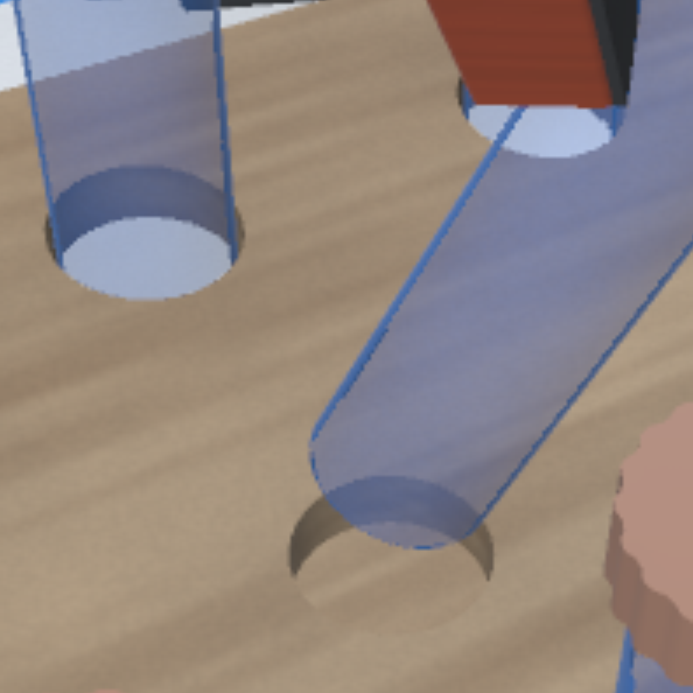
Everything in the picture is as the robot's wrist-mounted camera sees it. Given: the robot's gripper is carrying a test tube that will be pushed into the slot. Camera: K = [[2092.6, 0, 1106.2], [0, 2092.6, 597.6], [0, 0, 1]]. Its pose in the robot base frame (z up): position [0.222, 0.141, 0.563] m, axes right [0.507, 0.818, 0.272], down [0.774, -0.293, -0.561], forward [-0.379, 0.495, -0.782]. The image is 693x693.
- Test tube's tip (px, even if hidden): (398, 475)
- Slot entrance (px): (393, 553)
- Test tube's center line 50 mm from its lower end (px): (662, 98)
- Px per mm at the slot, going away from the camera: 9.4
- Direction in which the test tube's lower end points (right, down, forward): [-0.59, 0.48, 0.65]
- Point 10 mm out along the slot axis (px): (393, 484)

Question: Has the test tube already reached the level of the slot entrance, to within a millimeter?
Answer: No
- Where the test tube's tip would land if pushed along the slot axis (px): (397, 531)

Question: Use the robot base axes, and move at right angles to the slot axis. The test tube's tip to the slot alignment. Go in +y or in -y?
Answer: -y

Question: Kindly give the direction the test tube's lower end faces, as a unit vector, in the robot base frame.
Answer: [-0.17, -0.30, -0.94]

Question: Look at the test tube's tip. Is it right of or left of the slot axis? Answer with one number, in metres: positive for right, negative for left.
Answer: 0.000

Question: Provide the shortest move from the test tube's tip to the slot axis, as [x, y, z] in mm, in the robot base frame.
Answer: [2.1, -1.2, 0.0]

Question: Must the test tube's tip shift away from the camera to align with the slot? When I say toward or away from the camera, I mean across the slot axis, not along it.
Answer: No

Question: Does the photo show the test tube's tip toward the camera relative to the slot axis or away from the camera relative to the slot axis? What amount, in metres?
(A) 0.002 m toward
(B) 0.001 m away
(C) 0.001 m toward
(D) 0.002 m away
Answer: D
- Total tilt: 20 deg
